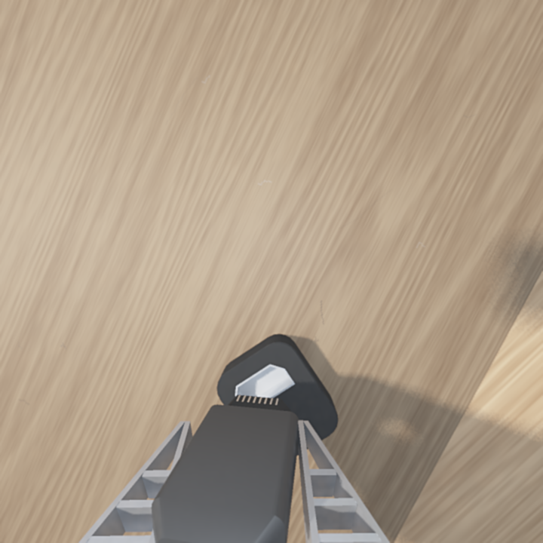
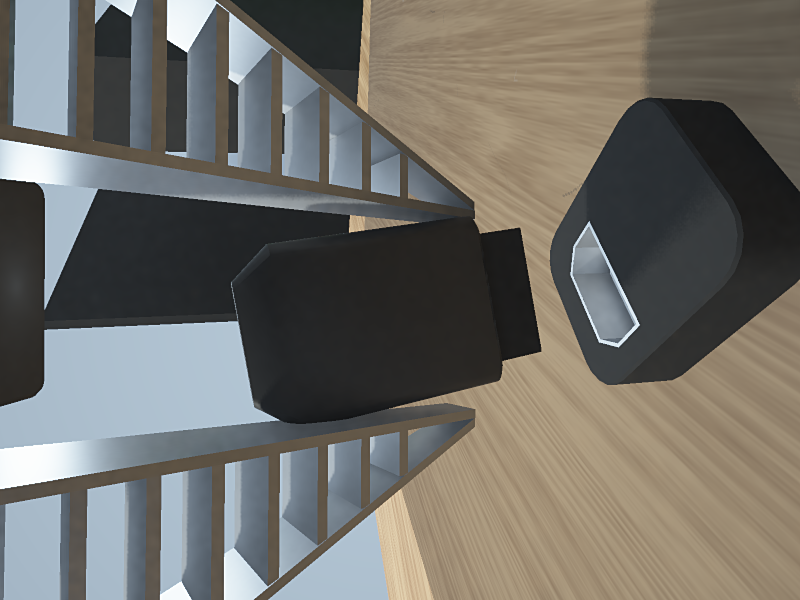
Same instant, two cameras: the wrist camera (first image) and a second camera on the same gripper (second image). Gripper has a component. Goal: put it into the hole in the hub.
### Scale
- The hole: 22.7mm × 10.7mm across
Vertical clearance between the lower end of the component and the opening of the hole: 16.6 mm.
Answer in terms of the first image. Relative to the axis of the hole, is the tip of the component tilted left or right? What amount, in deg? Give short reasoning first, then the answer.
Tip at (259, 409)
30 mm back along its center line: (234, 481)
If it were straight, that would be at (250, 472)
The difference has a component of 15.3 px left
At about 4.03 px/mm, that's 15.3 / 4.03 = 3.8 mm
Its tail end leans asin(3.8 / 30) = 7° that way, so its tip points right
Final answer: Right, 7 degrees

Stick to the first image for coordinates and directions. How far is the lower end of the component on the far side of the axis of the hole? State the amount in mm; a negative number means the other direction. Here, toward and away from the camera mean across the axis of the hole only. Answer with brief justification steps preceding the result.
The first image: tip at (259, 409), hole at (261, 387)
The second image: tip at (517, 290), hole at (598, 289)
Let g be the gap along the axis, d the offset away from the first image's camera, and s the offset to the right in the first image
s ≈ 0.2 mm
In the first image it looks 7.1 mm out along the axis: 0.42 g + 0.91 d = 7.1
In the second image it looks 13.8 mm out along the axis: 0.84 g - 0.54 d - 0.06 s = 13.8
Solving: g = 16.5 mm, d = 0.2 mm
Final answer: 0.2

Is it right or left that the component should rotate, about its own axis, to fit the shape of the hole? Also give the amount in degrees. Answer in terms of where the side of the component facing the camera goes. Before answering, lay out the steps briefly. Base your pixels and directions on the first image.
Across its tip, its midline runs from (228, 406) to (290, 412)
Matched to the hole, that would run from (234, 423) to (285, 395)
So it's rolled about 34° right
Final answer: Left, 34 degrees

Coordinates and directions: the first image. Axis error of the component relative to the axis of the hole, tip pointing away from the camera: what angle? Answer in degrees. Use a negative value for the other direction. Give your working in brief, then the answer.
Tip at (259, 409)
30 mm back along its center line: (234, 481)
If it were straight, that would be at (250, 472)
The difference has a component of 12.9 px away from the camera
At about 3.84 px/mm, that's 12.9 / 3.84 = 3.4 mm
Its tail end leans asin(3.4 / 30) = 7° that way, so its tip points toward the camera
Final answer: -7
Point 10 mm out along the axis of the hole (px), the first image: (259, 399)
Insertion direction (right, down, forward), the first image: [0.03, -0.06, 1.00]
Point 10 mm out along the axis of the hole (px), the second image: (549, 290)
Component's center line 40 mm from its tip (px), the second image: (300, 333)
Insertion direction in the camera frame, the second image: [0.98, -0.04, 0.21]
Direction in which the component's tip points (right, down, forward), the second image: [0.94, -0.17, 0.31]
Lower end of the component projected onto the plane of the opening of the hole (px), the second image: (598, 288)
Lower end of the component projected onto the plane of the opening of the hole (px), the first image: (261, 388)

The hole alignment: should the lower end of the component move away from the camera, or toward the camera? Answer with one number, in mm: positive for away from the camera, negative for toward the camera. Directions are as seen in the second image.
0.2
